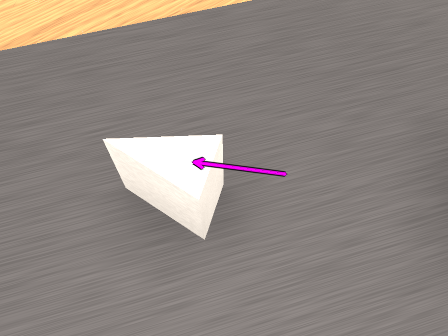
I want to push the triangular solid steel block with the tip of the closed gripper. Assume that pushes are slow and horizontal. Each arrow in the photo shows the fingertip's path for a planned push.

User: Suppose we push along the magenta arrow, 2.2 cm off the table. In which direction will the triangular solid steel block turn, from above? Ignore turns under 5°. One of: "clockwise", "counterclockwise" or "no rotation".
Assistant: counterclockwise
